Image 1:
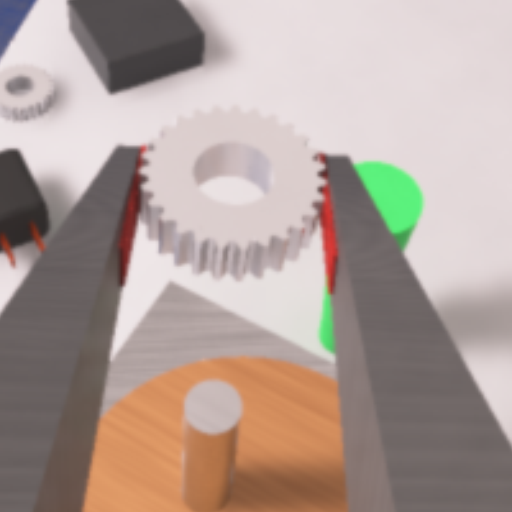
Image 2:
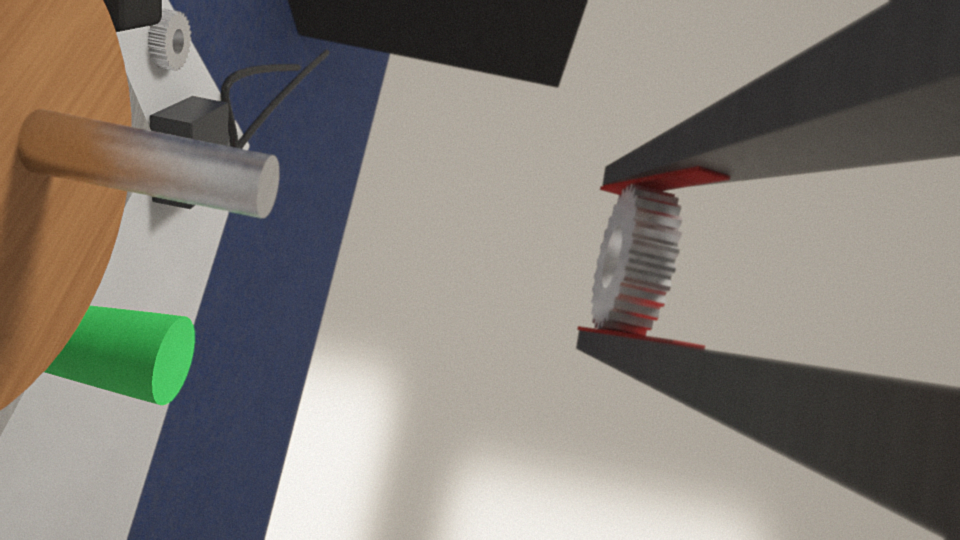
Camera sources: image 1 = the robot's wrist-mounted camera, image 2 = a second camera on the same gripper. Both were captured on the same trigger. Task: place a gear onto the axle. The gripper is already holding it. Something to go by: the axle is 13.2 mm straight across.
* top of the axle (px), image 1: [213, 406]
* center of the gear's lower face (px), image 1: [229, 206]
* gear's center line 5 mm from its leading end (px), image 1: [232, 188]
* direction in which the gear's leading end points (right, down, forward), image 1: [-0.12, 0.68, 0.73]
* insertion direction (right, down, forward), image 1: [-0.10, 0.67, 0.74]
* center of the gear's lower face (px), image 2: [611, 256]
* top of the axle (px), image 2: [268, 186]
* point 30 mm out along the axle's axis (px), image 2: [410, 215]
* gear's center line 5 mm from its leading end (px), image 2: [634, 261]
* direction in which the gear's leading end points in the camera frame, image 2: [-0.98, -0.22, -0.03]
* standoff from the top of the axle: 73.1 mm
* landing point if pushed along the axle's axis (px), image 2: [269, 188]
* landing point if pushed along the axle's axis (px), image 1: [213, 402]
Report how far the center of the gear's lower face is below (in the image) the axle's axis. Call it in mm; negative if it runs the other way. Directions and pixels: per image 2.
0.2
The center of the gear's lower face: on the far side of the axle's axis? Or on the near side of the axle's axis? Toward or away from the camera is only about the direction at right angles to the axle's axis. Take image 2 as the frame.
far side
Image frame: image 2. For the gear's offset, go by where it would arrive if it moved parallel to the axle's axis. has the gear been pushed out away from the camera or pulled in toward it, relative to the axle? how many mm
pushed out away from the camera, 1.0 mm
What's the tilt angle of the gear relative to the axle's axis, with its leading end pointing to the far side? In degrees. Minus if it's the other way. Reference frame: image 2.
0
